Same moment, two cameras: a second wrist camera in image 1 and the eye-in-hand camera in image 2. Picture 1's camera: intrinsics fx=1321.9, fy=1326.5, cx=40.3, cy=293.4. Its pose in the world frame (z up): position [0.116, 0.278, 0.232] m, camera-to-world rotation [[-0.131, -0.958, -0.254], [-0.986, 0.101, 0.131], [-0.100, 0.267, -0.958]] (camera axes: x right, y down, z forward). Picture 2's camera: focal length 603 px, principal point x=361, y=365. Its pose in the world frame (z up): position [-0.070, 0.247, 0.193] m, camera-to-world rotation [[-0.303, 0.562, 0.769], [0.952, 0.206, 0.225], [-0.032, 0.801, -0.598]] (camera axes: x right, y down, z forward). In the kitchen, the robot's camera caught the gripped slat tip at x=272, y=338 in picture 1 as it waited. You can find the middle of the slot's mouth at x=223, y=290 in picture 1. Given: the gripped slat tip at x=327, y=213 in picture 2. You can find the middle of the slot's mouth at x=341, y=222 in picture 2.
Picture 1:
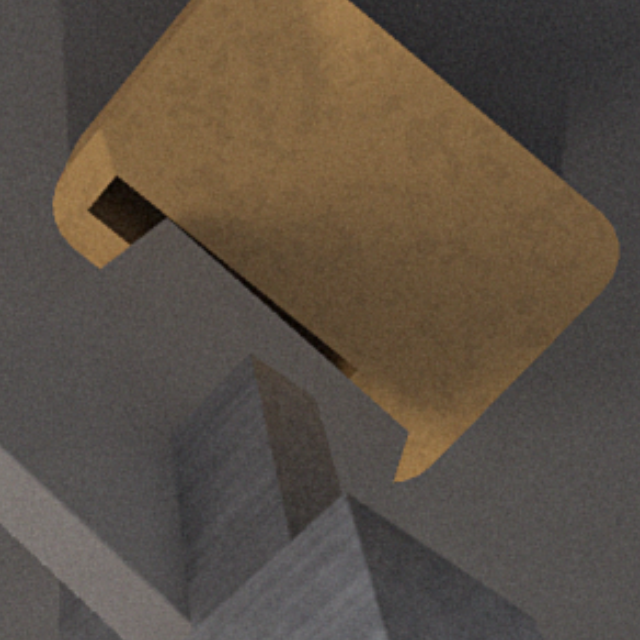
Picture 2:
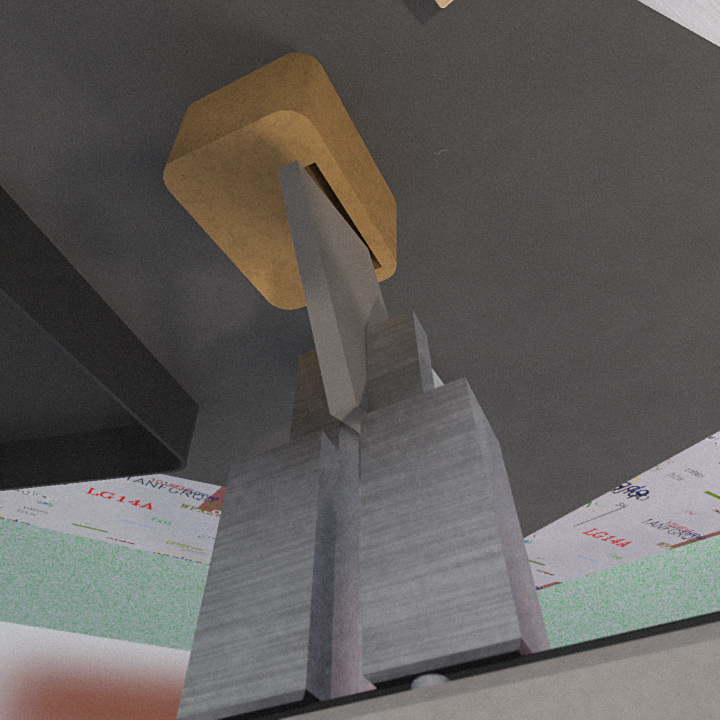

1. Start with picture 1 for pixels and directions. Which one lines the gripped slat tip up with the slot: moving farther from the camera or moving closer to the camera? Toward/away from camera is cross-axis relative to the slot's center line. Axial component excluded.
closer
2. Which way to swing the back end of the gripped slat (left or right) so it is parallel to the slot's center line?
right
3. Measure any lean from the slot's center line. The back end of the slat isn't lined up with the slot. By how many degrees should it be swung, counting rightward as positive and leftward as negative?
+15°
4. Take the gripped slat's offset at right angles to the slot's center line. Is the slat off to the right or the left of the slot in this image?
The right
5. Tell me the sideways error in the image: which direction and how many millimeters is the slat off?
Right, 6.0 mm
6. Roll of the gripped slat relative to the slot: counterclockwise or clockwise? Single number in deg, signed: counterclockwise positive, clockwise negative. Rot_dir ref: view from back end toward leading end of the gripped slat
0
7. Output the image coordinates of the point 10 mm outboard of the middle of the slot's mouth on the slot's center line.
x=225, y=308
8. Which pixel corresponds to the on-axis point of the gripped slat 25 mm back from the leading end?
x=234, y=393
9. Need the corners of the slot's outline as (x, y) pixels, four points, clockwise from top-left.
x=116, y=174, x=358, y=369, x=327, y=403, x=86, y=210
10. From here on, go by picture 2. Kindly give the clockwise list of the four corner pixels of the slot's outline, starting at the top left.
x=295, y=170, x=315, y=162, x=382, y=267, x=364, y=273
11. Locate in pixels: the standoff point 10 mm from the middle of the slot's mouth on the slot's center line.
x=340, y=242
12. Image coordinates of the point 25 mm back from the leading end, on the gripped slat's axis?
x=342, y=272
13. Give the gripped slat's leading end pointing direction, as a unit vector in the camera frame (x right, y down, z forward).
[-0.22, -0.84, 0.50]
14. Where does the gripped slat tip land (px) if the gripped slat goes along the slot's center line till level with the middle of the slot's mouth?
x=328, y=202
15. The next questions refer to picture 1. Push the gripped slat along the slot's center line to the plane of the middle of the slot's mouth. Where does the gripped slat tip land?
x=270, y=327
